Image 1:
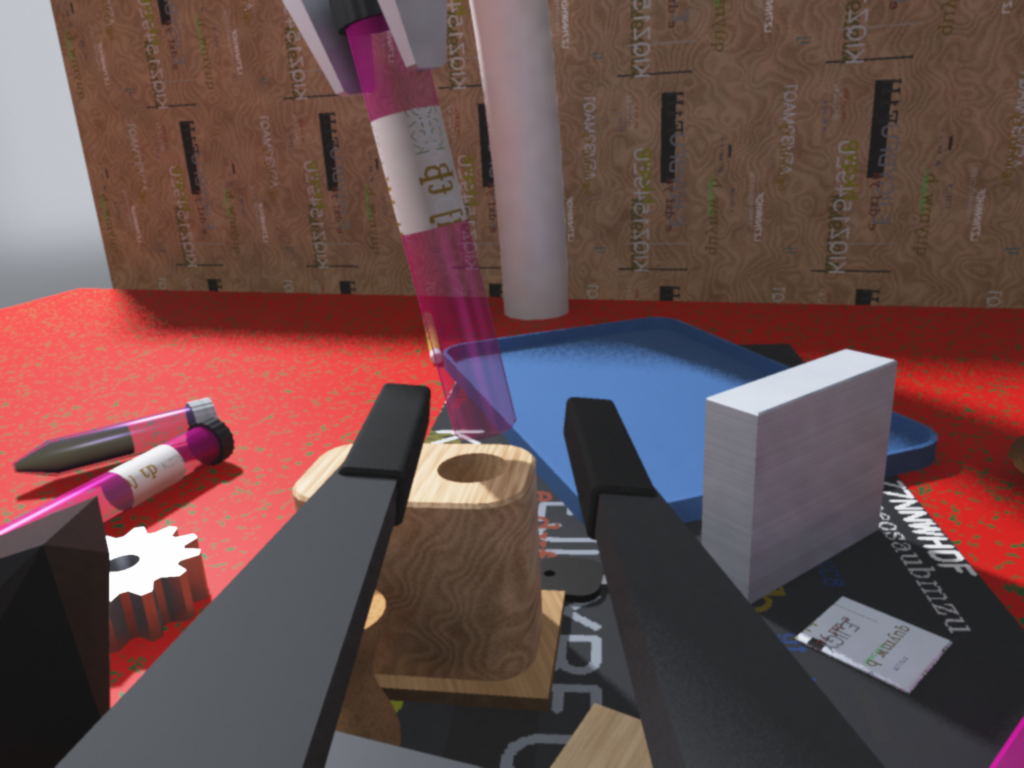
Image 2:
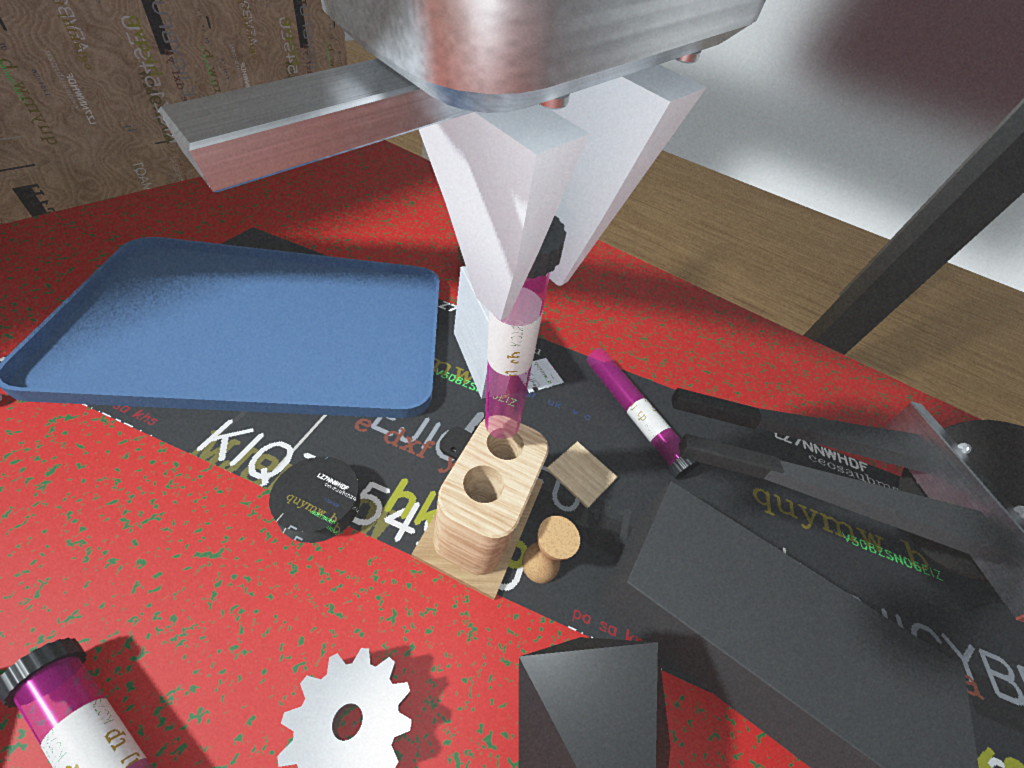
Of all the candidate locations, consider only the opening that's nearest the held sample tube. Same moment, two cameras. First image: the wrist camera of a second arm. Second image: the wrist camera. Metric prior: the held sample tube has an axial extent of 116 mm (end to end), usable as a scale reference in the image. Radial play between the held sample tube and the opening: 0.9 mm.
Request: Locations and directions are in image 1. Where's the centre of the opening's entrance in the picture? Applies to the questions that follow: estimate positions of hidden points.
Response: (472, 467)
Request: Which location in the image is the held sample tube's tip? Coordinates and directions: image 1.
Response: (486, 429)
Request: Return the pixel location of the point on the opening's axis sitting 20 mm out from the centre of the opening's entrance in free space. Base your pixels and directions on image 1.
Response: (467, 400)
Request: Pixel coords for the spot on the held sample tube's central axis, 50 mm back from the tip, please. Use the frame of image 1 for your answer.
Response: (441, 254)
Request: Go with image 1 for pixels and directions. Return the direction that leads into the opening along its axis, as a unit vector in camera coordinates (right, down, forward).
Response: [0.05, 0.94, 0.32]
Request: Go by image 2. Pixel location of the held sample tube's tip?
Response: (502, 423)
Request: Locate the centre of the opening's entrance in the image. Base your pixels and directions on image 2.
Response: (505, 443)
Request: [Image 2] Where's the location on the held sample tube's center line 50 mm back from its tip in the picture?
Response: (509, 367)
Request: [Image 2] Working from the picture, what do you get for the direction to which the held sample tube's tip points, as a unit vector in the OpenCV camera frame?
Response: [-0.07, 0.54, 0.84]
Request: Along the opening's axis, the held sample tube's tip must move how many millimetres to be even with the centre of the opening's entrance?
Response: 9.5 mm
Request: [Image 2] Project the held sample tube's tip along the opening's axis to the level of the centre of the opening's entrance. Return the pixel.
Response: (499, 434)
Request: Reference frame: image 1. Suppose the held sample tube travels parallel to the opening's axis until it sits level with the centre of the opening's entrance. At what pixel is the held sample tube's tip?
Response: (488, 460)
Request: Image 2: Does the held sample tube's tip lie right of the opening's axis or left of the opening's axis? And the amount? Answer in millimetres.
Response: Left, 4.4 mm
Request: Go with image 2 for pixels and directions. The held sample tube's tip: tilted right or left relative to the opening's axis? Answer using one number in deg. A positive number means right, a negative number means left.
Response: 4
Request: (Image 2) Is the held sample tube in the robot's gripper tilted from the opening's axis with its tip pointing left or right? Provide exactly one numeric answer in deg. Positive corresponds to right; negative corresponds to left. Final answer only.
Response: 4
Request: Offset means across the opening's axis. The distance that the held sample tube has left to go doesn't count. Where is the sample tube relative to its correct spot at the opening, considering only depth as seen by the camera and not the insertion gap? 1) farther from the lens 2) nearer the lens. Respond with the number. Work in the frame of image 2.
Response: 1
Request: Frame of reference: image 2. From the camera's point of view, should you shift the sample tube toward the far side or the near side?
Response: The near side
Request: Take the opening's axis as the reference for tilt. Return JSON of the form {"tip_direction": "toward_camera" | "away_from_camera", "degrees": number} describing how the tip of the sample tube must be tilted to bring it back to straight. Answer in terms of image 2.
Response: {"tip_direction": "toward_camera", "degrees": 10}
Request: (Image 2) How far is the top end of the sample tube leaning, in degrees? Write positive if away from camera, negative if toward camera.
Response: -10°
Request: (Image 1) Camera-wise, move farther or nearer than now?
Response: Nearer
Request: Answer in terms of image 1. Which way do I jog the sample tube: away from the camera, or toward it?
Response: toward
